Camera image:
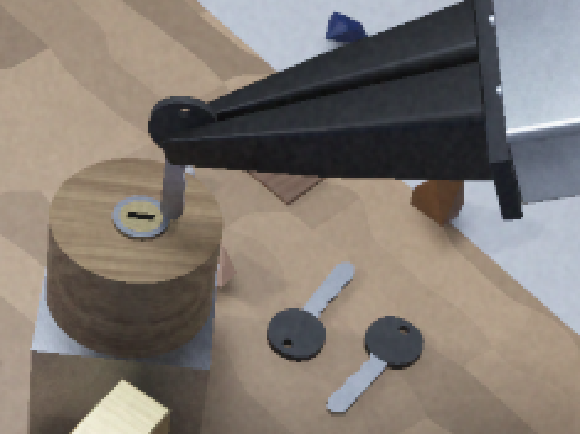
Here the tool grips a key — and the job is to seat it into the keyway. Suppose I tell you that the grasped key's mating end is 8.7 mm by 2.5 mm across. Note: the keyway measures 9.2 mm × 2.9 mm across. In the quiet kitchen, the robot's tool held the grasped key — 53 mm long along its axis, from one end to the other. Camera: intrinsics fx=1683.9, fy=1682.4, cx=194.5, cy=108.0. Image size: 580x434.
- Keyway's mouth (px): (141, 216)
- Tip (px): (172, 217)
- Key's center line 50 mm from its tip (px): (185, 106)
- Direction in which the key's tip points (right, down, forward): [-0.09, 0.74, 0.66]
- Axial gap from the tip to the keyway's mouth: 1.1 mm
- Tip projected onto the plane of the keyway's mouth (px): (172, 219)
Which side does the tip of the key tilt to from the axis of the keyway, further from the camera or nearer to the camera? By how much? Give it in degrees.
0 degrees
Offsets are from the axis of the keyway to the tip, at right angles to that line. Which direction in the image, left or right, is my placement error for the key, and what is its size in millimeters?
Right, 10.4 mm
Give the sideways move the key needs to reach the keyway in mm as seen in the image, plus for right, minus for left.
-10.4 mm
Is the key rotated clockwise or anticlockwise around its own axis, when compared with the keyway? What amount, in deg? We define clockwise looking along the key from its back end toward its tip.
Can't tell exactly from this view: probably between 8 degrees clockwise and 24 degrees anticlockwise. I'd look again from closer, or from another side.
